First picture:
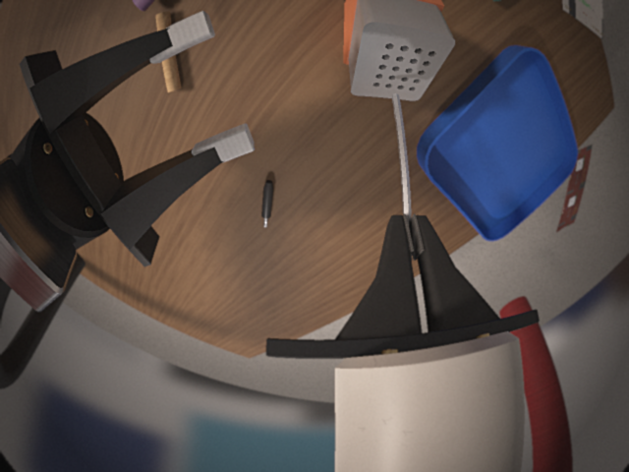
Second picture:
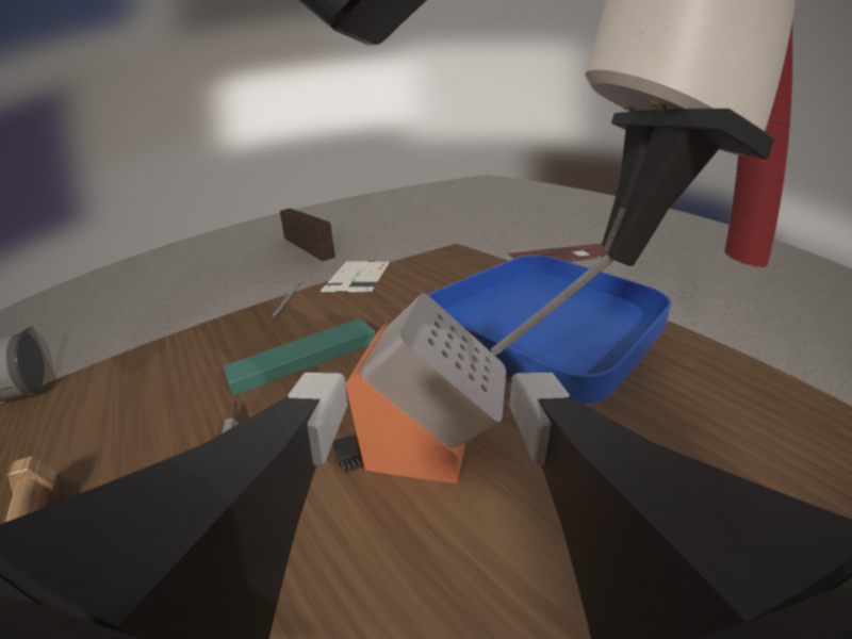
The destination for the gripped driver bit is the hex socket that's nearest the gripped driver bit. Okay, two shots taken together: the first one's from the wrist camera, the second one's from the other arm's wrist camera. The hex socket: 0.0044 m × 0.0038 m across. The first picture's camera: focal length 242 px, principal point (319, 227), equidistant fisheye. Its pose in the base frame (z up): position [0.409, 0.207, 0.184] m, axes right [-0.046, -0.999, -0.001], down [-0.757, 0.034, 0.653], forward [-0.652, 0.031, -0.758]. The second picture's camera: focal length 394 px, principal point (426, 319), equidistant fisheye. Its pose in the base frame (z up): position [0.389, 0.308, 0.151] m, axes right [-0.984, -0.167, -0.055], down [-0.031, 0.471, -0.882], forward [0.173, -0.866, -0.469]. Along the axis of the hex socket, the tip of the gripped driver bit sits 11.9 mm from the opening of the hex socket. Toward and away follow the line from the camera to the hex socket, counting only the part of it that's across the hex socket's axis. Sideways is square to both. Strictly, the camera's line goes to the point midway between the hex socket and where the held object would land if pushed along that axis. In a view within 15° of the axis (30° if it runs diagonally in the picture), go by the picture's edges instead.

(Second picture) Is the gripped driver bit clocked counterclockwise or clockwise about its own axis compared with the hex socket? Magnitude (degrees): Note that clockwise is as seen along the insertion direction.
Can't tell exactly from this view: somewhere between 11° clockwise and 27° counterclockwise. I'd look again from closer, or from another side.

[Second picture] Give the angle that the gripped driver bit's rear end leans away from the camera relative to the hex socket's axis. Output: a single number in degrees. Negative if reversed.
0
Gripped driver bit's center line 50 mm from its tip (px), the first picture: (405, 190)
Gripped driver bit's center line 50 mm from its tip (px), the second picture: (588, 275)
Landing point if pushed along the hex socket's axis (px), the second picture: (473, 367)
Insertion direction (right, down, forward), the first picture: [0.00, -1.00, 0.08]
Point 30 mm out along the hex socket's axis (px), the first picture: (399, 125)
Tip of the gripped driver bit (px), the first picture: (395, 95)
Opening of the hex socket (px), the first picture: (392, 77)
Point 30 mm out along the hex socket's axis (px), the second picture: (526, 326)
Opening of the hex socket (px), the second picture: (473, 367)

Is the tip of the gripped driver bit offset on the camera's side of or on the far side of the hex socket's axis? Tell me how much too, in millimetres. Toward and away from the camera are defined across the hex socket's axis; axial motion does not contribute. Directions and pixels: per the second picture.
0.0 mm
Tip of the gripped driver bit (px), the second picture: (493, 352)
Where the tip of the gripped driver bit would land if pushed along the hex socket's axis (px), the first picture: (392, 77)

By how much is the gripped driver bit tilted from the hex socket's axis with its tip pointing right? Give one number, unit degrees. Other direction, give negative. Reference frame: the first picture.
0
